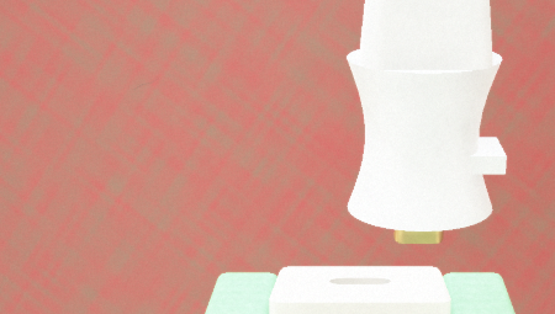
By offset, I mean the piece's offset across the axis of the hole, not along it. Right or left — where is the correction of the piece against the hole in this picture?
Left

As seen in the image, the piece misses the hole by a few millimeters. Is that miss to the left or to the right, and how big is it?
To the right, 7.4 mm

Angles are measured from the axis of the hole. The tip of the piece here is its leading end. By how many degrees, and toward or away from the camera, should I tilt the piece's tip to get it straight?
12 degrees, toward the camera.

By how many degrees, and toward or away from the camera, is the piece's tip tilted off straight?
12 degrees, away from the camera.

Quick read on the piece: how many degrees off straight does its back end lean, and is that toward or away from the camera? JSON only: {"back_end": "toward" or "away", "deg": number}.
{"back_end": "toward", "deg": 12}

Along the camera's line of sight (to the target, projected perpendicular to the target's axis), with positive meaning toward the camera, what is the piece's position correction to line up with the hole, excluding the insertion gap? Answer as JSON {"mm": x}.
{"mm": 15.6}

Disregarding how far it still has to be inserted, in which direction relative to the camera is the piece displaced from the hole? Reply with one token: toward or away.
away

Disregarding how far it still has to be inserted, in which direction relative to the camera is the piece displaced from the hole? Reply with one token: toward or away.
away
